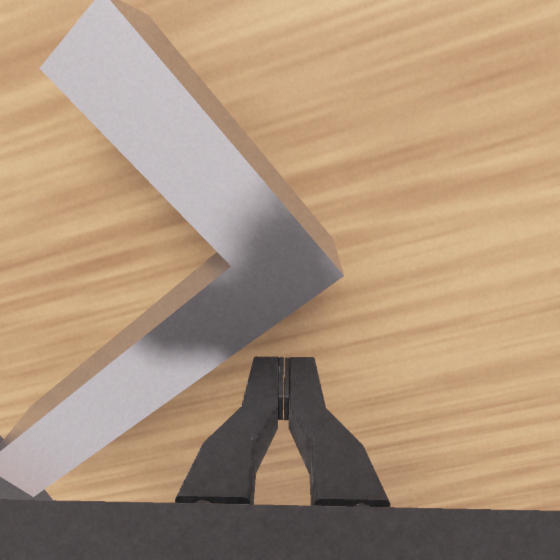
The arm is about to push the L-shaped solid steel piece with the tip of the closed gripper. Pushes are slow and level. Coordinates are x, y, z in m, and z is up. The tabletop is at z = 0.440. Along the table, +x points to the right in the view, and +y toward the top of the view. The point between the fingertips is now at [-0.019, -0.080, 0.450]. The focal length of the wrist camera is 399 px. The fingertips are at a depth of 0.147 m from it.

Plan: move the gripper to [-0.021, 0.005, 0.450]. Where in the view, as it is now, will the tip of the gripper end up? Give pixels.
[279, 119]

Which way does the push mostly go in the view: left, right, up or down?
up

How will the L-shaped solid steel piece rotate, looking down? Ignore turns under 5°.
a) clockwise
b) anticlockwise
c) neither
b

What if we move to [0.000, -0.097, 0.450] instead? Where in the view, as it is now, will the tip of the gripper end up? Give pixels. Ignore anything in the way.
[334, 404]

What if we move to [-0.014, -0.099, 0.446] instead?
[298, 400]

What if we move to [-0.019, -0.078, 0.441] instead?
[284, 349]
